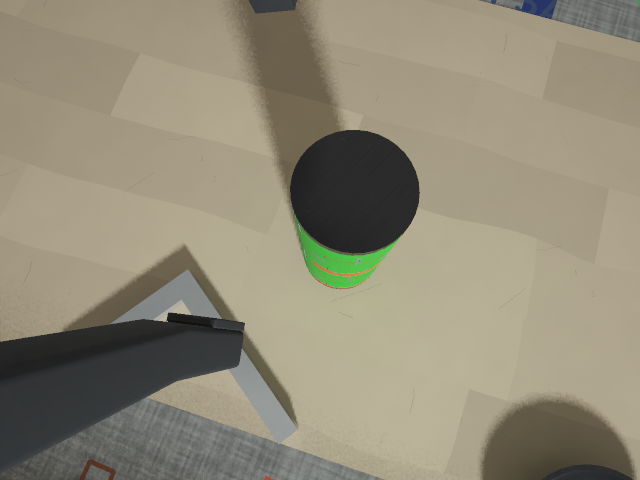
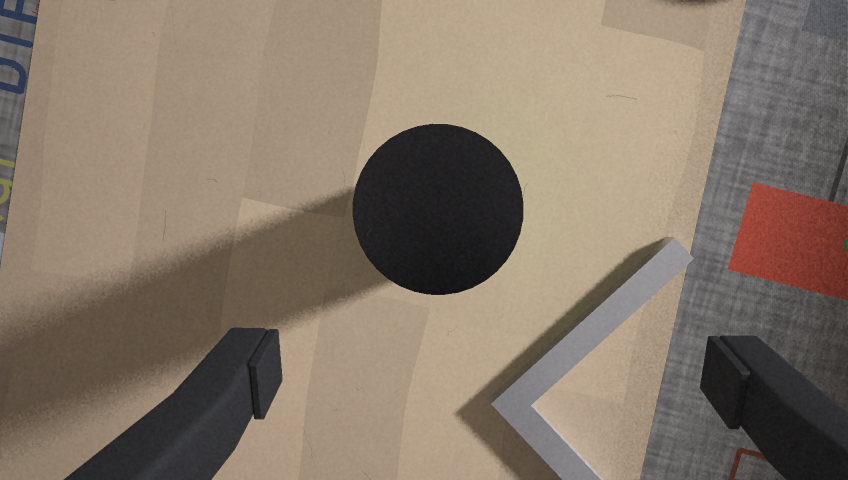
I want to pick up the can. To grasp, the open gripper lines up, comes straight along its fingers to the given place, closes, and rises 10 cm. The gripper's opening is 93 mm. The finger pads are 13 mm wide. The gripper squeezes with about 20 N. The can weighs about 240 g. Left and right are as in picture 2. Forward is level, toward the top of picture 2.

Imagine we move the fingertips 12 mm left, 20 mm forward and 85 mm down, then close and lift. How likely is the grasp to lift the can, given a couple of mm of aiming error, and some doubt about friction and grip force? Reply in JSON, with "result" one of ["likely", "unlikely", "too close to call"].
{"result": "likely"}
